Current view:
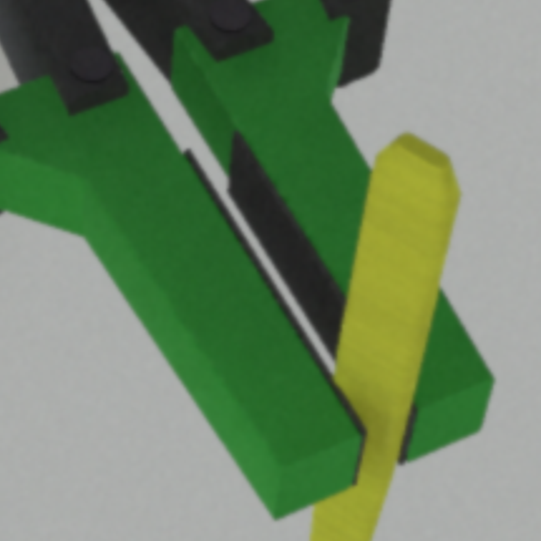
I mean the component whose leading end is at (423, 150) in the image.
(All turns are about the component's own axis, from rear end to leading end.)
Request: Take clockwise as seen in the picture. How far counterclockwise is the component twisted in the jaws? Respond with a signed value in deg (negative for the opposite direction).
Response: 28
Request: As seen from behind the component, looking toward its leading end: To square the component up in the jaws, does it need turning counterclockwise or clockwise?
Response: Counterclockwise
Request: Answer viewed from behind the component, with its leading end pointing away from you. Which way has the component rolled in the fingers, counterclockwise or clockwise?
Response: Clockwise
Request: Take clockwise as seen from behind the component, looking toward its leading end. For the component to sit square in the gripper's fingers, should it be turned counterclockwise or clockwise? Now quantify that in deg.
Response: Counterclockwise, 28°
